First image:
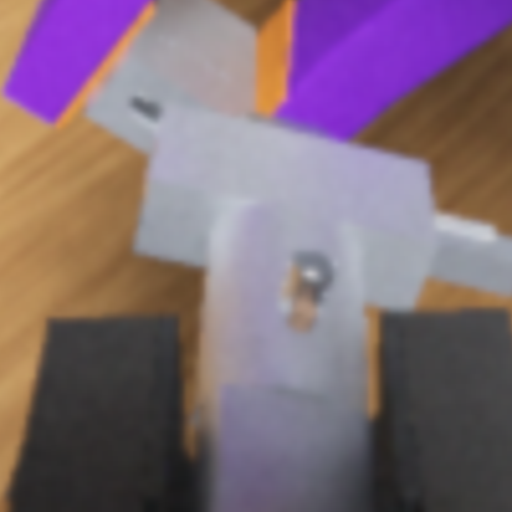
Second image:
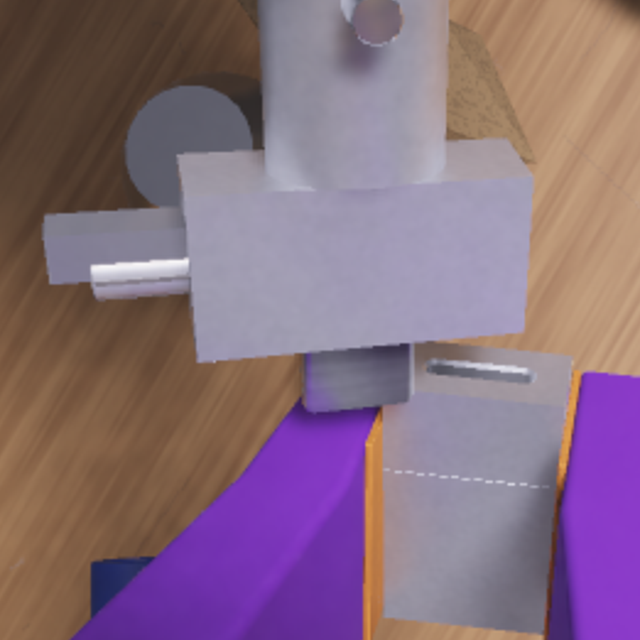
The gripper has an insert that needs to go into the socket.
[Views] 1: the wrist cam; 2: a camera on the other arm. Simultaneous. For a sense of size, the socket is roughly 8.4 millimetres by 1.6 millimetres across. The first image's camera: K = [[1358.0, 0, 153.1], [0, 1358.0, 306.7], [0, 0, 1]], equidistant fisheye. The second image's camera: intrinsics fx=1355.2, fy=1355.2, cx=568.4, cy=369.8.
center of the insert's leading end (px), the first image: x=286, y=126
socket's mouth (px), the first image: x=170, y=126
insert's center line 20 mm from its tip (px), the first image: x=285, y=255
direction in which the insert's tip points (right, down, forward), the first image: [0.08, -0.61, 0.79]
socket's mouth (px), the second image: x=479, y=371
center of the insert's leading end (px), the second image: x=358, y=403
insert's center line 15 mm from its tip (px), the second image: x=356, y=219
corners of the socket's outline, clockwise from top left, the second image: x=429, y=360, x=533, y=371, x=531, y=382, x=426, y=371
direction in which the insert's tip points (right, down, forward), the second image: [-0.07, 0.85, 0.52]
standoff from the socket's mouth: 0.2 mm
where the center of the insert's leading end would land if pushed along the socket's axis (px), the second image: x=358, y=405
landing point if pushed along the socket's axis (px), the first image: x=286, y=124

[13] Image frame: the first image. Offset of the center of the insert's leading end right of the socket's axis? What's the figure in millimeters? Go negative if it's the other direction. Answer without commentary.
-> 10.3

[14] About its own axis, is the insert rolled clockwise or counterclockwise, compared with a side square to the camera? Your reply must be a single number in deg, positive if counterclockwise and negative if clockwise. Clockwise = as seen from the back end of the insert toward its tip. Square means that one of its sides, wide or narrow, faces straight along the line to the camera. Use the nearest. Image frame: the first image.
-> -15

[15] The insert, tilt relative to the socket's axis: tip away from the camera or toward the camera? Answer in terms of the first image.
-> toward

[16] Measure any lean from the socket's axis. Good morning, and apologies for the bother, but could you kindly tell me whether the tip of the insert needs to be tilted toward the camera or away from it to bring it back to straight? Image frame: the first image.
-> Away

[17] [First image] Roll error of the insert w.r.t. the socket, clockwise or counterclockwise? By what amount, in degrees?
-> counterclockwise, 22 degrees

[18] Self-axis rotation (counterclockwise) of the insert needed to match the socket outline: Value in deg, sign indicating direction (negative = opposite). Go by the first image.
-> -22

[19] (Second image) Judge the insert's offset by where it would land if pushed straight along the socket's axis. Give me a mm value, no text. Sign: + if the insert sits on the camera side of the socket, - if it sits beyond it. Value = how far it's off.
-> 4.8

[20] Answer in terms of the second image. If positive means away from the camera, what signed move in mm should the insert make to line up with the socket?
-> +4.8 mm
